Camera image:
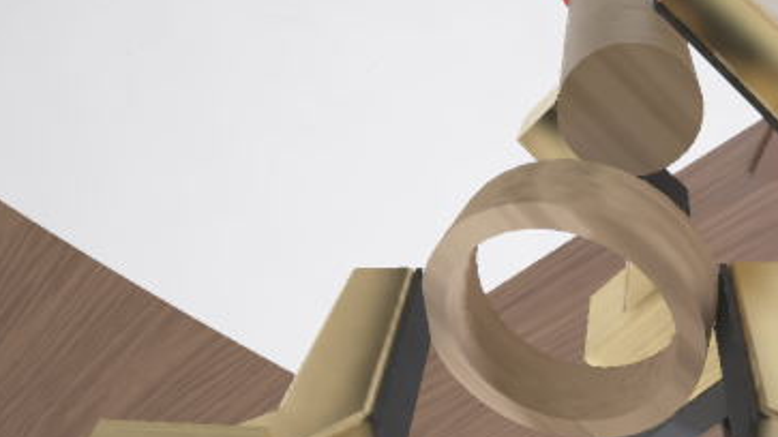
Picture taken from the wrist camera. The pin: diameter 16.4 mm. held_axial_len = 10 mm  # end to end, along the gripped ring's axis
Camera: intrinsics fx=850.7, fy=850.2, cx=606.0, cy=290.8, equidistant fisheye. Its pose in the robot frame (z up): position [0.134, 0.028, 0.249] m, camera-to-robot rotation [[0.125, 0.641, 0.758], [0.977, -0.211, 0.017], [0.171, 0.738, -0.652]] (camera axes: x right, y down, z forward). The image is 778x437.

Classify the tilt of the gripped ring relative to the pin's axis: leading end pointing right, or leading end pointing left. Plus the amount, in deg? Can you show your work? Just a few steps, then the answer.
Leading end at (581, 281)
10 mm back along its center line: (557, 334)
If it were straight, that would be at (580, 335)
The difference has a component of 23.0 px left
At about 9.52 px/mm, that's 23.0 / 9.52 = 2.4 mm
Its back end leans asin(2.4 / 10) = 14° that way, so its leading end points right
Answer: 14° right
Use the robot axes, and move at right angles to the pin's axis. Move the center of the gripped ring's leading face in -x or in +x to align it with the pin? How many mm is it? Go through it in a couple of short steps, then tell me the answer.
Move right ≈ 5.7 mm, along [0.12, 0.98, 0.16]
Move away from the camera ≈ -17.8 mm, along [0.96, -0.15, 0.22]
x: 5.7 × 0.12 + -17.8 × 0.96 = -16.4 mm
Answer: 16.4 mm -x
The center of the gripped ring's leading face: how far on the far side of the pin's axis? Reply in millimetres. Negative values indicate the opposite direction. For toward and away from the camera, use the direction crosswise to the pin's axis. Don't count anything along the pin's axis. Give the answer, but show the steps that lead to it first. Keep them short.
Leading end at (581, 281), pin at (630, 111)
Gap along the axis ≈ 7.2 mm
Pushed straight on, it lands at (582, 247)
Its miss has a component of 134.8 px away from the camera
Scale that way ≈ 7.59 px/mm
Offset = 134.8 / 7.59 = 17.8 mm
Answer: 17.8
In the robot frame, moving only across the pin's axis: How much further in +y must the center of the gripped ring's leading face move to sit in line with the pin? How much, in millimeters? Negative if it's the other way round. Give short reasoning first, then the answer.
Move right ≈ 5.7 mm, along [0.12, 0.98, 0.16]
Move away from the camera ≈ -17.8 mm, along [0.96, -0.15, 0.22]
y: 5.7 × 0.98 + -17.8 × -0.15 = 8.3 mm
Answer: 8.3
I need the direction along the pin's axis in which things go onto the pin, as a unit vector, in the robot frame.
[0.24, 0.13, -0.96]
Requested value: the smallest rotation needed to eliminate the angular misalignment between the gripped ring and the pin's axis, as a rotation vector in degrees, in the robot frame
[-13, 2, -3]
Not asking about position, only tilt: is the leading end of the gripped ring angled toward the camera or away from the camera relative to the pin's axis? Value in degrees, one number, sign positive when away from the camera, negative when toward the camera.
0
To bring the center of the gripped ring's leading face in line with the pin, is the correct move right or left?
right
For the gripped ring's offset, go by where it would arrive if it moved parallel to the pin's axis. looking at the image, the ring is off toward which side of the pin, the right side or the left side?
the left side
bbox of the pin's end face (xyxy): [557, 42, 704, 176]
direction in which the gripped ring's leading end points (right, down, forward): [0.23, -0.57, 0.79]
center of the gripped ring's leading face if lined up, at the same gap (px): (632, 139)
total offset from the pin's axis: 18.7 mm
